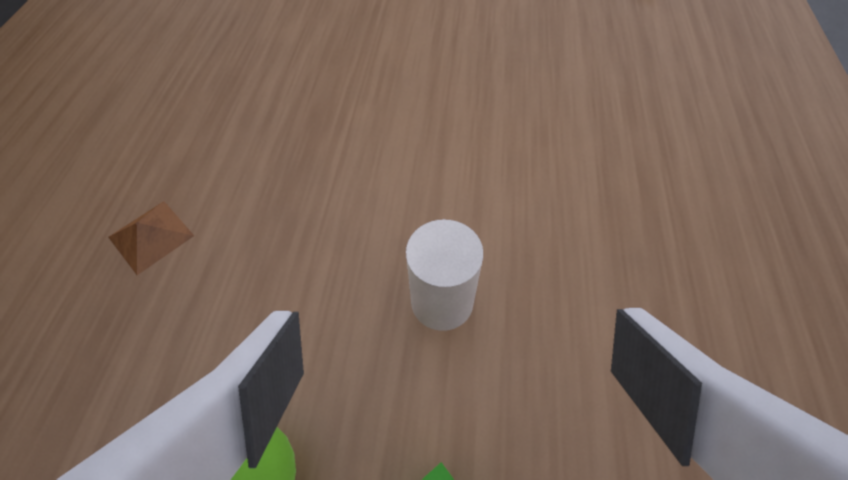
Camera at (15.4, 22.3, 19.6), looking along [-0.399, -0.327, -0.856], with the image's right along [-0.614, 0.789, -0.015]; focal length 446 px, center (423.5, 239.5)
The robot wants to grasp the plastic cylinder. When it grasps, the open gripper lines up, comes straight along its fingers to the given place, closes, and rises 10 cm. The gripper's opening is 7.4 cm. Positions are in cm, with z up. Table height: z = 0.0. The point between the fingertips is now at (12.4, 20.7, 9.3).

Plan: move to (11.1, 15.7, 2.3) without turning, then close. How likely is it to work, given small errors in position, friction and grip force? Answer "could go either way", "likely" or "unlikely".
unlikely
